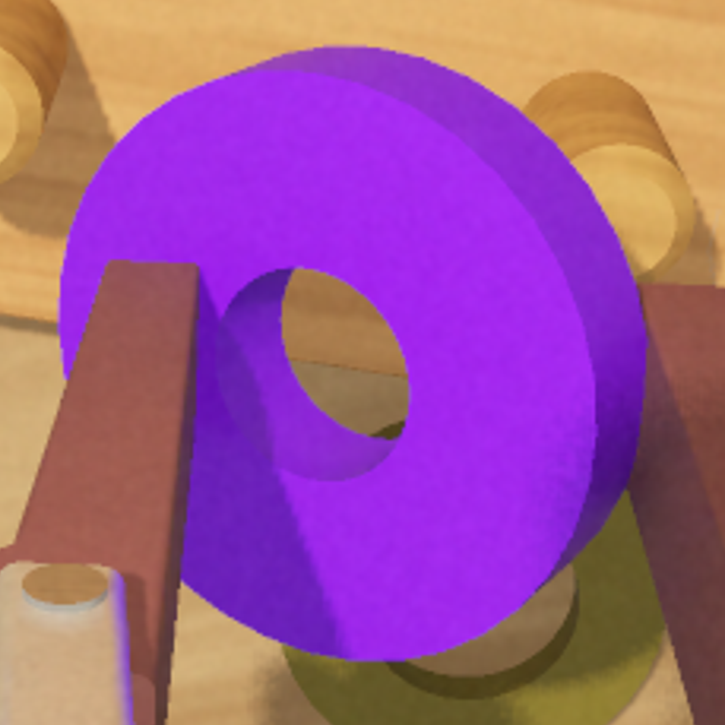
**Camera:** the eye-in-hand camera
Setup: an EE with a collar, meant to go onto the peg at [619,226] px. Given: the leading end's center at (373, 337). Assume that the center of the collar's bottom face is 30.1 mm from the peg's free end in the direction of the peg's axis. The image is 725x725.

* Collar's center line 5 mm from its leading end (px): (341, 356)
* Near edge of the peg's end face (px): (608, 174)
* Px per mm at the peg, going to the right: 11.4
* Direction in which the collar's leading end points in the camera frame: [0.51, -0.30, 0.80]
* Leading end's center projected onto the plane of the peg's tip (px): (363, 214)
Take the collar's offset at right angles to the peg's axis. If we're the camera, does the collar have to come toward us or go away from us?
away from us
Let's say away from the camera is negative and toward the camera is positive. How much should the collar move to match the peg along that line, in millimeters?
-6.8 mm
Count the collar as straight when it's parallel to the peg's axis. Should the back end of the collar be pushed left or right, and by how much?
Right, 28.7°
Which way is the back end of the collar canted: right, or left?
It's canted left.
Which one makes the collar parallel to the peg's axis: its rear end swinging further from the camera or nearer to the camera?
Further
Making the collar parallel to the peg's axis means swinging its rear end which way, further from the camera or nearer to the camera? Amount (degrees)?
10.1° further
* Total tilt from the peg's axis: 30.3°
